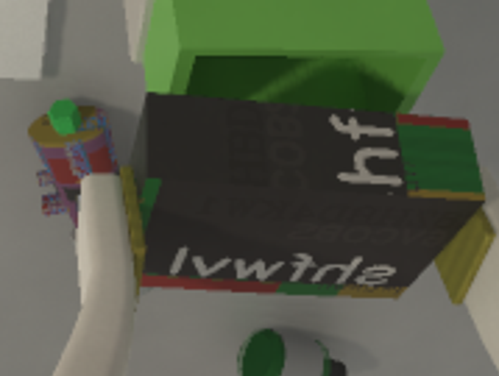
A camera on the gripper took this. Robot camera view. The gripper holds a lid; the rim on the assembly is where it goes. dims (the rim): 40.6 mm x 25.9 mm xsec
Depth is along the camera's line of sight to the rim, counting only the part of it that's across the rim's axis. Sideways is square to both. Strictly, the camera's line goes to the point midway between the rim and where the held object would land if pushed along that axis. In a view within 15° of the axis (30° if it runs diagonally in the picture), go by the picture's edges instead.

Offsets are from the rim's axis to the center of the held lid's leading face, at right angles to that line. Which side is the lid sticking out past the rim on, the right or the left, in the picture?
left
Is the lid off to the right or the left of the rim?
It's off to the left.
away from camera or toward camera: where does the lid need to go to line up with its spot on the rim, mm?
toward camera, 2.9 mm
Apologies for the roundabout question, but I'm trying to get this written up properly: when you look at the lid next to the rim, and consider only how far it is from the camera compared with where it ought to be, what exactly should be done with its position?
Move it closer to the camera
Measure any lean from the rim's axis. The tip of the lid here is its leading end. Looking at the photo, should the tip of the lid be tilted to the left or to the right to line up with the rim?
To the left.
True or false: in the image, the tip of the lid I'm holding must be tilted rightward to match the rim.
False
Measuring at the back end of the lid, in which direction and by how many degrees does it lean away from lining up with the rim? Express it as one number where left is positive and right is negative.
+5°
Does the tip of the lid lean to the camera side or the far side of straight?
It leans to the far side, by 2°.
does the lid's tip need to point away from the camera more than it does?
no
